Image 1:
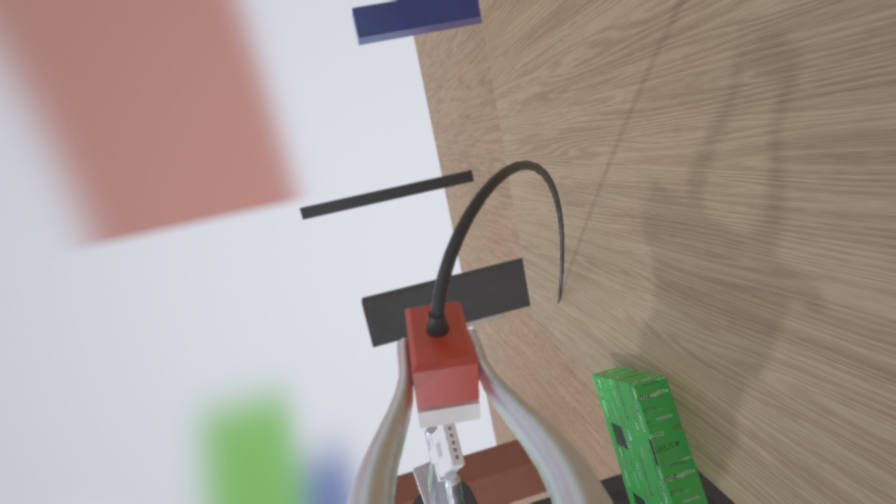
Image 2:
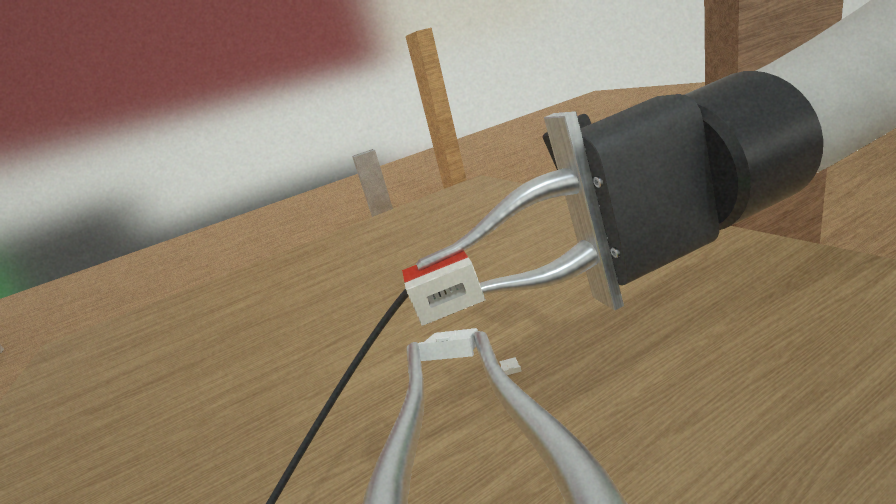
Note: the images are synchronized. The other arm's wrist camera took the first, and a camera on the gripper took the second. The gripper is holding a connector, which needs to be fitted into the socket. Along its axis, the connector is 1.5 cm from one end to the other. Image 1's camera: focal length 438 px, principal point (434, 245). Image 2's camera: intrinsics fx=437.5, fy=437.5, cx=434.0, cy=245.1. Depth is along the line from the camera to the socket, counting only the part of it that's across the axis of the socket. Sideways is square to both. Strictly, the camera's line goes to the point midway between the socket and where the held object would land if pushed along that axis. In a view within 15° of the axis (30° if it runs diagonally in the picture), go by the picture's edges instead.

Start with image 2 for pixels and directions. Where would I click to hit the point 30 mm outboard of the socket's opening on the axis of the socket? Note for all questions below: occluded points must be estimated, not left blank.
(460, 330)
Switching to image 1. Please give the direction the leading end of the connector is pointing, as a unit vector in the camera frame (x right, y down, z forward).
[0.32, -0.66, -0.68]
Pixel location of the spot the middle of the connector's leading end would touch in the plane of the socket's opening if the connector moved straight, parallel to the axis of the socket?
(447, 381)
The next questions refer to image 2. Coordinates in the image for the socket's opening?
(446, 295)
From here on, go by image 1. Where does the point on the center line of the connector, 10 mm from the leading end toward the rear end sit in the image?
(444, 452)
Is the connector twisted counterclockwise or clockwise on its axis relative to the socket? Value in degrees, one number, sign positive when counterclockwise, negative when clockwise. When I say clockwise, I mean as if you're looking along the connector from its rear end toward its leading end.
-8
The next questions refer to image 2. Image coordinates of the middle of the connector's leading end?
(456, 337)
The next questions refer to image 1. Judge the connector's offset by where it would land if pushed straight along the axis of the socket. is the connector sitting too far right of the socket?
yes
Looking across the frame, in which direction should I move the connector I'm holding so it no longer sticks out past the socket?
To the left.
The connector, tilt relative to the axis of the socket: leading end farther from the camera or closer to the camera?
closer
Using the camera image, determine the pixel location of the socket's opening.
(443, 387)
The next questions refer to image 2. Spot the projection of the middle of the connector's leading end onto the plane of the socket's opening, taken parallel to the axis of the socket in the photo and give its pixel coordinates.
(442, 301)
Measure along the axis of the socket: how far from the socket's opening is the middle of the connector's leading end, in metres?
0.030 m
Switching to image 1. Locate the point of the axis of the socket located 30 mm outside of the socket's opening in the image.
(449, 448)
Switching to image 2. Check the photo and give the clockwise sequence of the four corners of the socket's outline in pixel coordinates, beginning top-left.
(426, 296), (462, 282), (467, 293), (430, 308)
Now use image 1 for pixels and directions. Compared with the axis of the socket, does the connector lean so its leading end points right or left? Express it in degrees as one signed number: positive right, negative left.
+22
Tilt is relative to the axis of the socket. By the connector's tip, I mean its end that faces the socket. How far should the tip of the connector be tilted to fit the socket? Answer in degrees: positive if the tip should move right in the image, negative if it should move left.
-22°
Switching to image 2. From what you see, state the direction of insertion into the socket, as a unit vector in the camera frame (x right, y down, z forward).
[-0.14, -0.29, 0.95]
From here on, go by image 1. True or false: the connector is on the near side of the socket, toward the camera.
False
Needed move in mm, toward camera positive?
2 mm
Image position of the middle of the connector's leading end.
(453, 442)
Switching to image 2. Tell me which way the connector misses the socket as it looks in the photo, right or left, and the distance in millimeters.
Left, 2 millimeters
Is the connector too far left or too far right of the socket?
left
